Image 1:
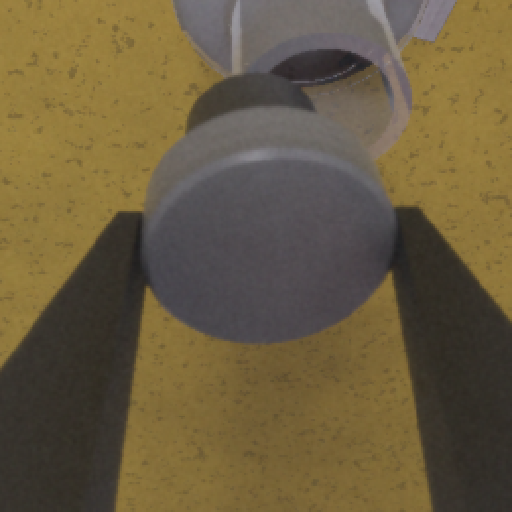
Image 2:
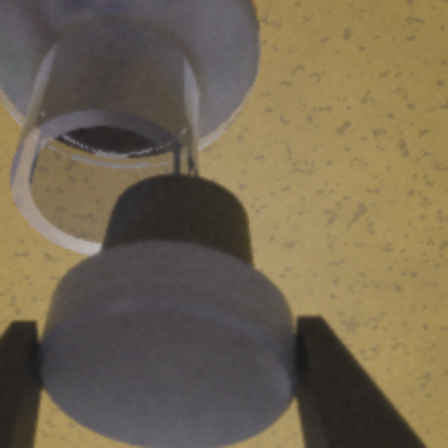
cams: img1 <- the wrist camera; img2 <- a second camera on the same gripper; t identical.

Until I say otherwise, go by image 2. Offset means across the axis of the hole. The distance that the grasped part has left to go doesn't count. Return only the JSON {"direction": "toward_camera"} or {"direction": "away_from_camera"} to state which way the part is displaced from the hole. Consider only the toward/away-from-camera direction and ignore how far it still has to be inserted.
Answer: {"direction": "away_from_camera"}
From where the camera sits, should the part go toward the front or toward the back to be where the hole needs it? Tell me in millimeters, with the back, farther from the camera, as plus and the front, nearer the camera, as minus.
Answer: -0.7 mm
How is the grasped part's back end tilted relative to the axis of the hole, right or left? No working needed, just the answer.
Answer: Left
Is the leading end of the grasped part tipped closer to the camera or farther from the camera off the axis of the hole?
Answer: Closer
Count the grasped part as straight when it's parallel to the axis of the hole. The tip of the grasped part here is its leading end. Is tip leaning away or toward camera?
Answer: toward
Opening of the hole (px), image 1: x=322, y=109
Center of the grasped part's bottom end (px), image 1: x=252, y=129
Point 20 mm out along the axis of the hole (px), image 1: x=335, y=183
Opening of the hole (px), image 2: x=104, y=188
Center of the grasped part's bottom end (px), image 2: x=179, y=224
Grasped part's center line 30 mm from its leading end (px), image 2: x=165, y=378
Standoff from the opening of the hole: 0.0075 m
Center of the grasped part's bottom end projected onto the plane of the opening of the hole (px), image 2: x=180, y=196
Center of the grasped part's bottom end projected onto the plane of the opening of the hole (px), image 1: x=251, y=103
